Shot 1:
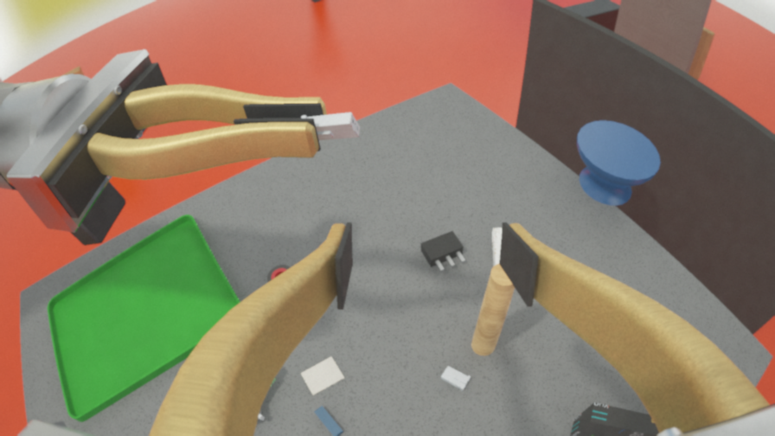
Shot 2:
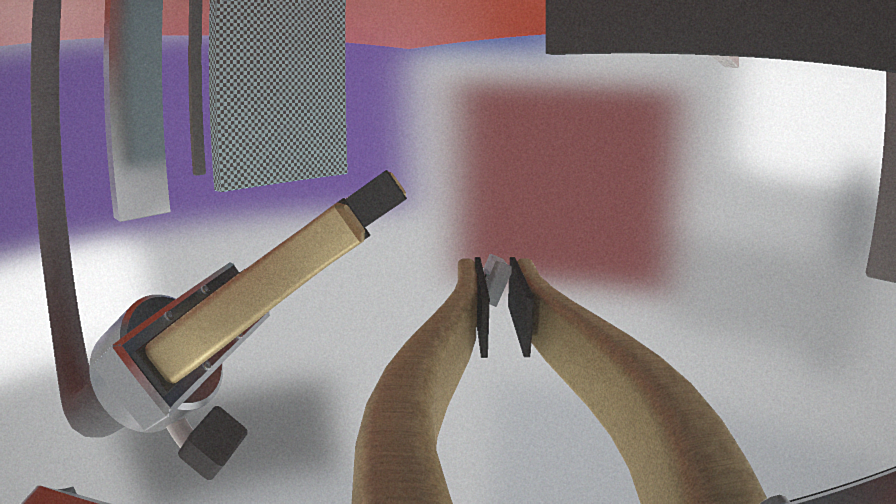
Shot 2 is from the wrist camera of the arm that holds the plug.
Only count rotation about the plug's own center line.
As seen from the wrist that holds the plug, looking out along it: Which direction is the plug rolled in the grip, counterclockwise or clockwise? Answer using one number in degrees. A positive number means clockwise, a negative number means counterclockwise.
+23
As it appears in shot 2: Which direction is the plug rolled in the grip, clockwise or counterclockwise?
clockwise
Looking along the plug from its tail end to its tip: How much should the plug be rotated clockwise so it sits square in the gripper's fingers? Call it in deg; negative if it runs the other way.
-23
